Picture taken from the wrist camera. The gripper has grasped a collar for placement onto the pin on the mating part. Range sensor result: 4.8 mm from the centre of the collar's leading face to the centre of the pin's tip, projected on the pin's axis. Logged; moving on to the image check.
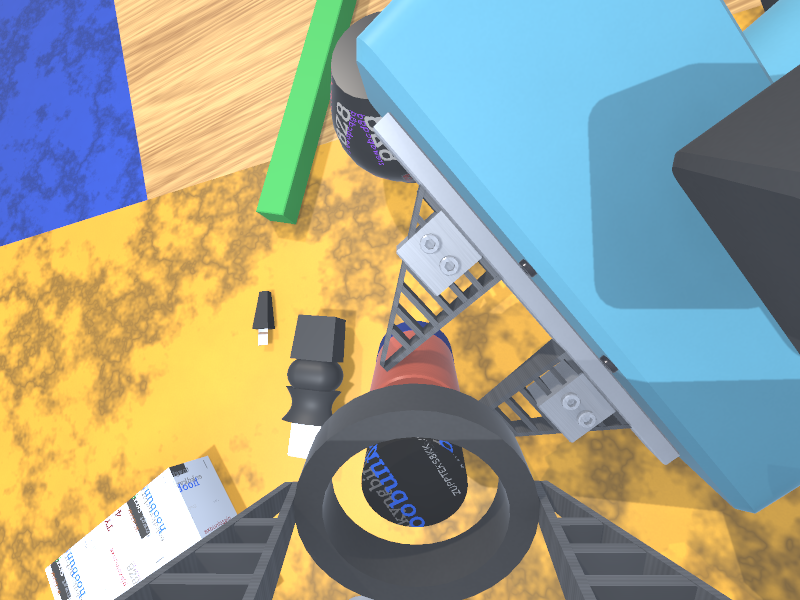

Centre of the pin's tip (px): [414, 484]
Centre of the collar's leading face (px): [414, 479]
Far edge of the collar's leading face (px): [414, 562]
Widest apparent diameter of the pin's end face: 106 px
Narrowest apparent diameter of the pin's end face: 87 px
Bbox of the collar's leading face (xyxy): [306, 383, 524, 562]
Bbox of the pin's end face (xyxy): [361, 439, 467, 526]
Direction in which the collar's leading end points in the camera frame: [0.03, -0.28, 0.96]
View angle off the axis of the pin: 42 degrees
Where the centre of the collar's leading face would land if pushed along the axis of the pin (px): [414, 464]
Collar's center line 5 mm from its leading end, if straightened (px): [414, 498]
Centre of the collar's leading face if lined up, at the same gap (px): [414, 500]

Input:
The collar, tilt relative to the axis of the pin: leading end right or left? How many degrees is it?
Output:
Left, 1 degree

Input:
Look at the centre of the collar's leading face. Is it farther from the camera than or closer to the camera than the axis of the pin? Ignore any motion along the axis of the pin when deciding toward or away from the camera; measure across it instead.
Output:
Closer

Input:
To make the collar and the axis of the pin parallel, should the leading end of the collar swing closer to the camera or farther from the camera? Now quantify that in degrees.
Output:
Farther, 1 degree
